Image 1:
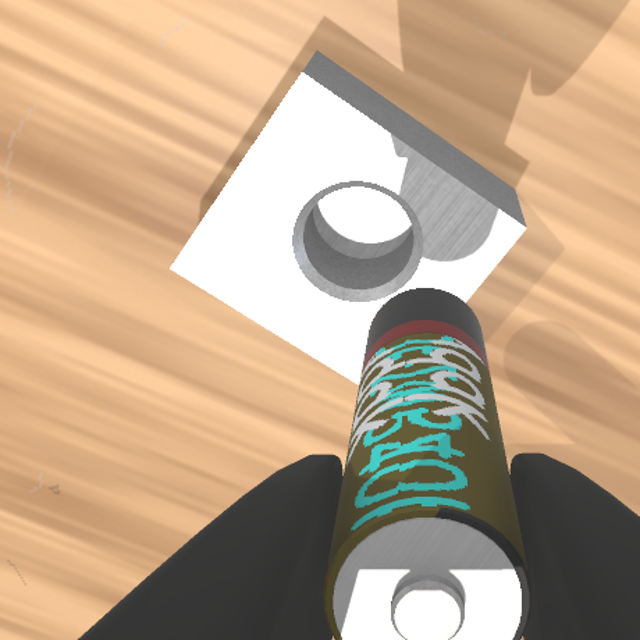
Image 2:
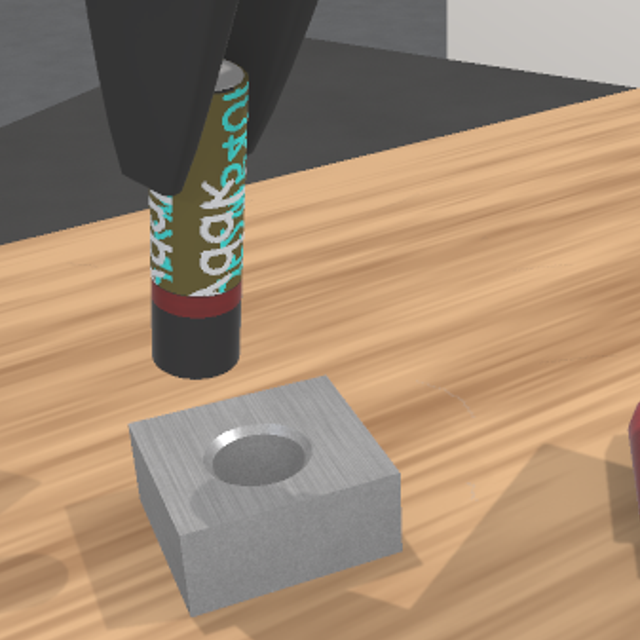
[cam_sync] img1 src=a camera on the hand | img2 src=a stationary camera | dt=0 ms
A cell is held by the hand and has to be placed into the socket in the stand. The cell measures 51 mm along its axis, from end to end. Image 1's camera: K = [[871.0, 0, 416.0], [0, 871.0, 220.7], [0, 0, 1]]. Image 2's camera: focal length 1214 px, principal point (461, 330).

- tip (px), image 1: (425, 341)
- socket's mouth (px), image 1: (357, 243)
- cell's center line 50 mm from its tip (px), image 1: (427, 604)
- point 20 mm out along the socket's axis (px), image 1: (346, 302)
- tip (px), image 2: (196, 355)
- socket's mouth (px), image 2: (258, 453)
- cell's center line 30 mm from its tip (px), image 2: (197, 195)
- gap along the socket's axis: 2.52 cm
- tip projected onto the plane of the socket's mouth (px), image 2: (210, 478)
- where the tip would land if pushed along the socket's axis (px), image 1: (425, 260)
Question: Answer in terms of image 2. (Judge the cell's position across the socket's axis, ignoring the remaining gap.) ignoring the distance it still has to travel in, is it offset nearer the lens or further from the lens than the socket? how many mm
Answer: nearer the lens, 5.8 mm
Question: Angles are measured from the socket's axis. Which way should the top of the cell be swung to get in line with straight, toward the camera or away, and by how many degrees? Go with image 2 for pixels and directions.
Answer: Away from the camera, 5°
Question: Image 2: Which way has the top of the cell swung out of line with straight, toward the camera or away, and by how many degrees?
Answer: Toward the camera, 5°
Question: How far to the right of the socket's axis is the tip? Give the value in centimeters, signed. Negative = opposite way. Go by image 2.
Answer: -0.87
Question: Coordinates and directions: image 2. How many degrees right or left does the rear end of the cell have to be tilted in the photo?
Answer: 6° left.
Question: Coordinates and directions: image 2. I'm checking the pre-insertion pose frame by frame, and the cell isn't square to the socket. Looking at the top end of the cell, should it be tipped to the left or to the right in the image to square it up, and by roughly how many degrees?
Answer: To the left, about 6°
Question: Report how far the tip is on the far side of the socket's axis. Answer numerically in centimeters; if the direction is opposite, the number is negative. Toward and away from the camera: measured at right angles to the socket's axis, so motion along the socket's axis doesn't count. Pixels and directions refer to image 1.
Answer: 0.19
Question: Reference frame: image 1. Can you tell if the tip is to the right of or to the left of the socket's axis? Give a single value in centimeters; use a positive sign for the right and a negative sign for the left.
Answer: 1.03
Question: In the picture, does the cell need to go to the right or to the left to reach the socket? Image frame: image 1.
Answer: It needs to go to the left.
